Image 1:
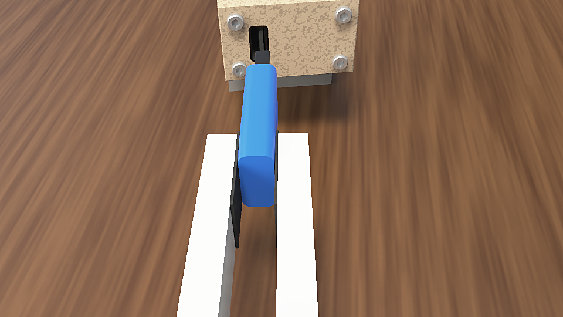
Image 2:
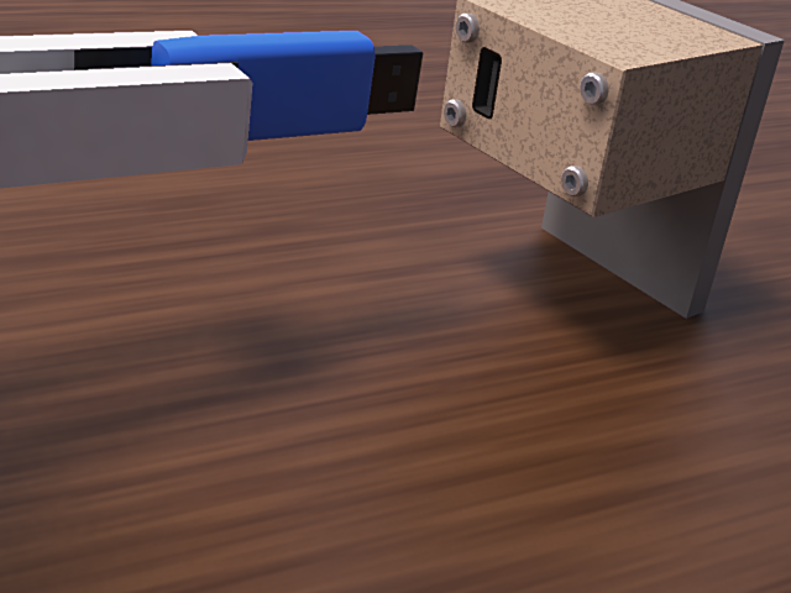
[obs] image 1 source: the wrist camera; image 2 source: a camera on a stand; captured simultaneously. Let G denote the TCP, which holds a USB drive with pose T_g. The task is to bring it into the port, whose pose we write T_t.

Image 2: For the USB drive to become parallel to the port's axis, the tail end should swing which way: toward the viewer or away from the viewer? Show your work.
If it were straight, the USB drive would be seen about 53° from end-on
It's seen about 57° from end-on
Its tail end leans 57 - 53 = 4° away from the viewer, so its leading end points toward the viewer
Answer: Toward
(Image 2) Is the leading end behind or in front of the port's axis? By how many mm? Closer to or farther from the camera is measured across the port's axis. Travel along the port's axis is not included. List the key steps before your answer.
Image 2: leading end at (413, 78), port at (486, 83)
Image 1: leading end at (263, 67), port at (259, 44)
Let g be the gap along the axis, d the offset away from image 2's camera, and s the offset downward in image 2
s ≈ -3.4 mm
In image 2 it looks 13.7 mm out along the axis: 0.75 g + 0.66 d + 0.01 s = 13.7
In image 1 it looks 0.4 mm across the axis (right is positive): -0.93 d + 0.37 s = 0.4
Solving: g = 19.9 mm, d = -1.8 mm
Answer: In front, 1.8 mm
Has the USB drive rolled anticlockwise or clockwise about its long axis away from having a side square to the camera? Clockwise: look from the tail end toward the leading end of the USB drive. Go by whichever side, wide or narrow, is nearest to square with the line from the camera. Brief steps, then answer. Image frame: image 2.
Across its leading end, its midline runs from (408, 107) to (418, 48)
Square to the camera, that would run from (415, 109) to (411, 46)
So it's rolled about 22° clockwise
Answer: Clockwise
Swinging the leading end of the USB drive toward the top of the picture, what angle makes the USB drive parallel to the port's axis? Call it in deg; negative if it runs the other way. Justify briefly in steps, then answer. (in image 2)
Leading end at (413, 78)
30 mm back along its center line: (273, 86)
If it were straight, that would be at (280, 99)
The difference has a component of 14.1 px toward the top of the picture
At about 5.69 px/mm, that's 14.1 / 5.69 = 2.5 mm
Its tail end leans asin(2.5 / 30) = 5° that way, so its leading end points toward the bottom of the picture
Answer: +5
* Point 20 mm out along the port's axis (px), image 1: (263, 77)
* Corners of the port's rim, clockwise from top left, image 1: (250, 28), (265, 27), (267, 59), (252, 60)
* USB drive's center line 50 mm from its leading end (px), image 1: (257, 178)
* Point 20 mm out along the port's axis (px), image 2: (409, 96)
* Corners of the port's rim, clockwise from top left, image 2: (483, 49), (500, 57), (490, 117), (474, 108)
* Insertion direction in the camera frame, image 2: [0.80, -0.23, 0.56]
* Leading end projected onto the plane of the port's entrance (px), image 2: (490, 65)
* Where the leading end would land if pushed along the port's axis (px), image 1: (259, 34)
